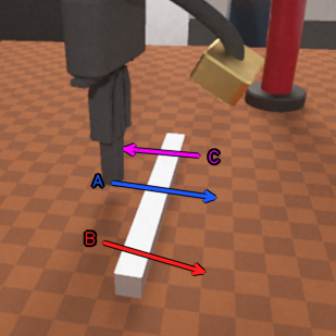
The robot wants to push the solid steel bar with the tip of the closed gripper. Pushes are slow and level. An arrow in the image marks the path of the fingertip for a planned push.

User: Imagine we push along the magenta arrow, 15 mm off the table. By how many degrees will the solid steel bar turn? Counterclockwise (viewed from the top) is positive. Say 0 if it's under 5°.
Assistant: 27
